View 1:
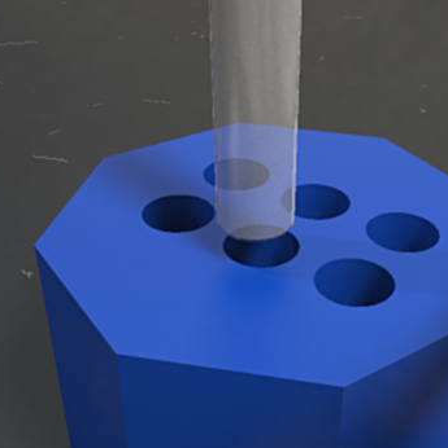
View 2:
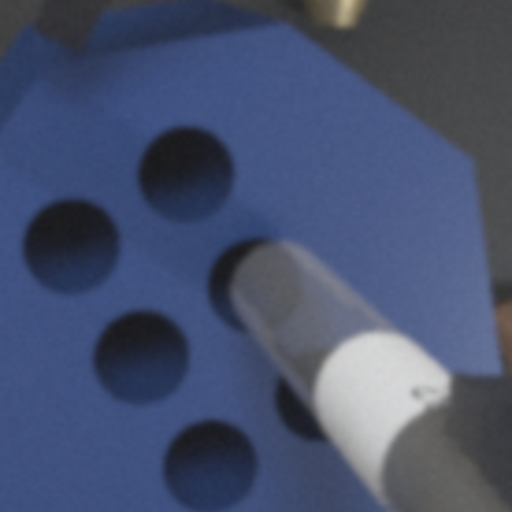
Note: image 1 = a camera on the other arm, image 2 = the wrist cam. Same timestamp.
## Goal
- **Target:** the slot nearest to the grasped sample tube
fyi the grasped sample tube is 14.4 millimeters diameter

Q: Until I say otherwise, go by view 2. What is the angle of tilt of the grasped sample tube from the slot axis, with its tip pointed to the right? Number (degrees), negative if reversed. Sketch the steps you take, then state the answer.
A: Tip at (277, 287)
50 mm back along its center line: (386, 404)
If it were straight, that would be at (379, 407)
The difference has a component of 6.7 px to the right
At about 8.63 px/mm, that's 6.7 / 8.63 = 0.8 mm
Its rear end leans asin(0.8 / 50) = 1° that way, so its tip points to the left
So: -1

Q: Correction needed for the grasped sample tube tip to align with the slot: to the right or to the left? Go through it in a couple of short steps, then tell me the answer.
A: Tip at (277, 287), slot at (255, 285)
Gap along the axis ≈ 6.7 mm
Pushed straight in, it lands at (267, 275)
Its miss has a component of 12.8 px to the right
Scale that way ≈ 6.4 px/mm
Offset = 12.8 / 6.4 = 2.0 mm
So: left

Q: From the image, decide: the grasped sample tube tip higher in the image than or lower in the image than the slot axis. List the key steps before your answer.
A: Tip at (277, 287), slot at (255, 285)
Gap along the axis ≈ 6.7 mm
Pushed straight in, it lands at (267, 275)
Its miss has a component of 9.6 px toward the top of the picture
Scale that way ≈ 6.4 px/mm
Offset = 9.6 / 6.4 = 1.5 mm
So: higher
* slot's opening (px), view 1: (261, 245)
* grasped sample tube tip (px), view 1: (255, 222)
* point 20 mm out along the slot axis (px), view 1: (263, 153)
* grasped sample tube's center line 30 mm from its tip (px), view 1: (255, 70)
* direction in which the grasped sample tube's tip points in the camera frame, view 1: [-0.03, 0.82, 0.57]
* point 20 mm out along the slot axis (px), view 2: (285, 324)
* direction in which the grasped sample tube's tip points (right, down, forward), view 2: [-0.11, -0.06, 0.99]
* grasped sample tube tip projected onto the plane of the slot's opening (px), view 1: (255, 251)

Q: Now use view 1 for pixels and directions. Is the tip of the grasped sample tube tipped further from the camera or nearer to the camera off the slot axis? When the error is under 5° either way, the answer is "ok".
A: ok
